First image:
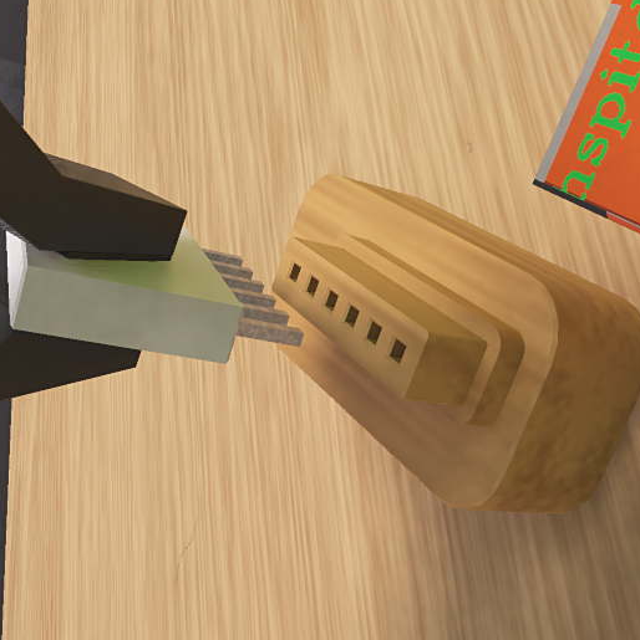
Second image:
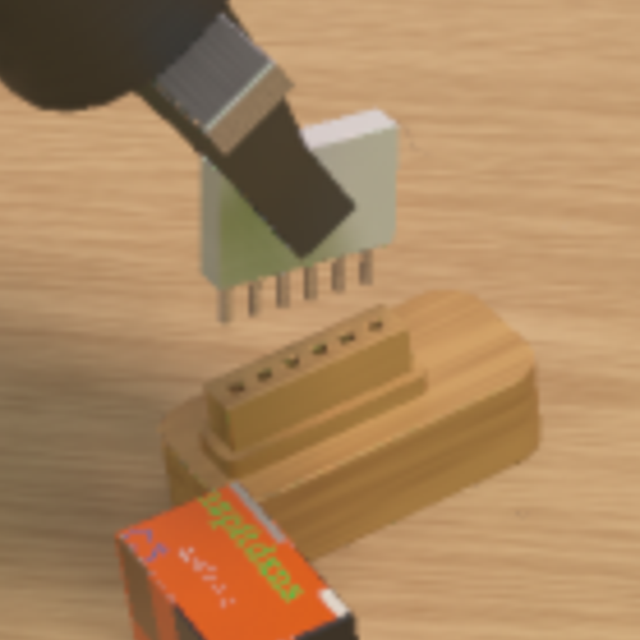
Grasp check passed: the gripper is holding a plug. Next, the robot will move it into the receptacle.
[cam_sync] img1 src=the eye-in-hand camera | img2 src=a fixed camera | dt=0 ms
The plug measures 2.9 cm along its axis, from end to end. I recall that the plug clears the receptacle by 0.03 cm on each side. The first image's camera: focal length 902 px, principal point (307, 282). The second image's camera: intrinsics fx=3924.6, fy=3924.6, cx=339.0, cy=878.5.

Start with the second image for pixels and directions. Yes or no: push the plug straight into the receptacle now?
No. Swing the plug's rear end 8 deg to the left and 6 deg nearer to the camera, pivoting on its leading end. Then guide it straight in.
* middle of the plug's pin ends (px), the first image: (266, 296)
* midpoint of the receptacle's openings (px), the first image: (339, 308)
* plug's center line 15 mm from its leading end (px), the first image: (140, 271)
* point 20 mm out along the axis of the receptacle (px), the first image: (194, 280)
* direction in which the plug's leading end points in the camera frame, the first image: [0.90, 0.19, 0.38]
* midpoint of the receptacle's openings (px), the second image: (305, 355)
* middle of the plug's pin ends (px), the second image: (296, 302)
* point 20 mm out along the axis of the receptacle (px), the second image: (291, 253)
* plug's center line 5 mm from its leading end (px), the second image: (297, 274)
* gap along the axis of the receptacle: 11 mm
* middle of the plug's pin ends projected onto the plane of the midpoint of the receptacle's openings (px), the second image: (304, 355)
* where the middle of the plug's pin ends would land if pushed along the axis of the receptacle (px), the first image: (340, 310)
